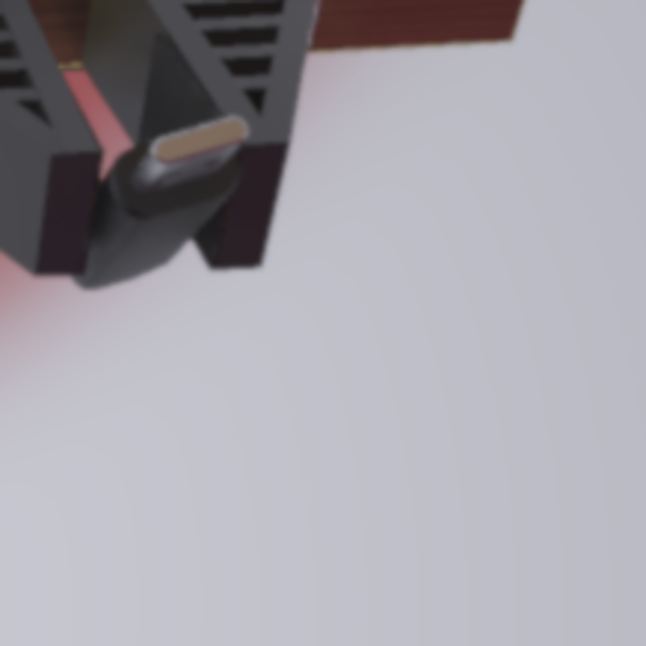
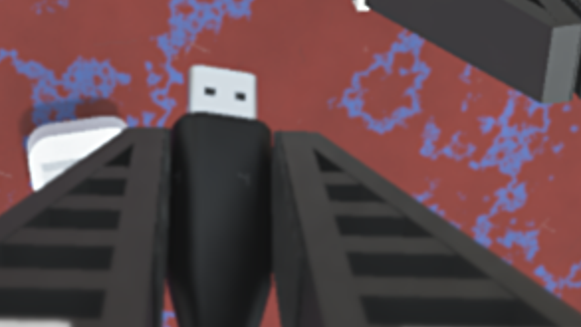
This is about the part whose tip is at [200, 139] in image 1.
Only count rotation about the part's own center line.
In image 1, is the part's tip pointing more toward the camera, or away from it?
Toward

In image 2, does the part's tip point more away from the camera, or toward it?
Away

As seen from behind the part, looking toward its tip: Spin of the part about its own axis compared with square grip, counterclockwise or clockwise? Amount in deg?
Clockwise, 15 deg

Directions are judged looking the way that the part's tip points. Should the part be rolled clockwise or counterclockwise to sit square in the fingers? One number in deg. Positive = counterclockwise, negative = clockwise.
15
